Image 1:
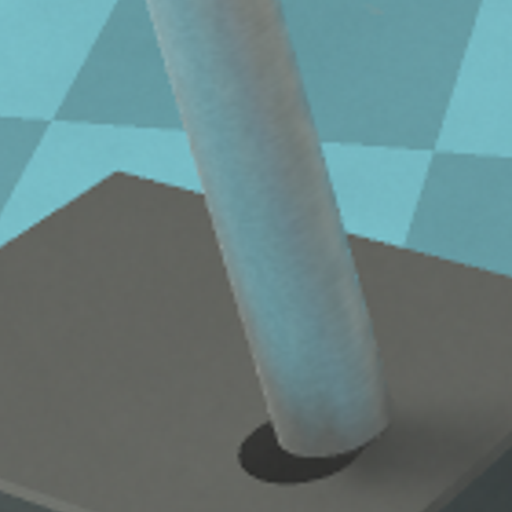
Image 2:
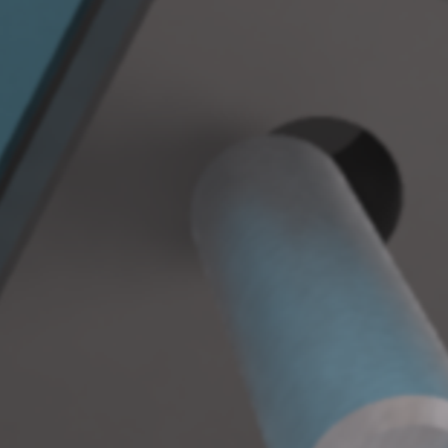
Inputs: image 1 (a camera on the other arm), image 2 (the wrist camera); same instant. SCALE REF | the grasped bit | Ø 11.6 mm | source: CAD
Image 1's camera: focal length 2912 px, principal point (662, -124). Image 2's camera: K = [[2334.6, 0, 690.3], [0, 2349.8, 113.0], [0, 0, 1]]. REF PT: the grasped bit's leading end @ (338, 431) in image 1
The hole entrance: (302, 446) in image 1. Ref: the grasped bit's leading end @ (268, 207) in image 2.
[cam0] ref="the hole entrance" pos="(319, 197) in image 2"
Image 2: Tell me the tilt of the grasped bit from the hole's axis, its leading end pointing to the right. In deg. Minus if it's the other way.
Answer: -6
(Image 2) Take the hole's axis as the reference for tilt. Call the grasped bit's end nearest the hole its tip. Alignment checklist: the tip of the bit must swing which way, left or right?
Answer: right
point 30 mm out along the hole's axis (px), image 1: (257, 175)
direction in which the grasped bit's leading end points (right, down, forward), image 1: [0.20, 0.90, 0.39]
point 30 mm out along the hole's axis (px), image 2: (342, 343)
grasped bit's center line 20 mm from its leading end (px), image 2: (309, 294)
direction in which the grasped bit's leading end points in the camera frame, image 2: [-0.30, -0.25, 0.92]
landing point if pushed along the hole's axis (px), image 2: (267, 201)
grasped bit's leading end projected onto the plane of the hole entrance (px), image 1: (340, 444)
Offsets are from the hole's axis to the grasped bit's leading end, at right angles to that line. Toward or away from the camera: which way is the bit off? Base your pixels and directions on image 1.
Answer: Toward the camera
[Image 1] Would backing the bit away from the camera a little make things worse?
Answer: No
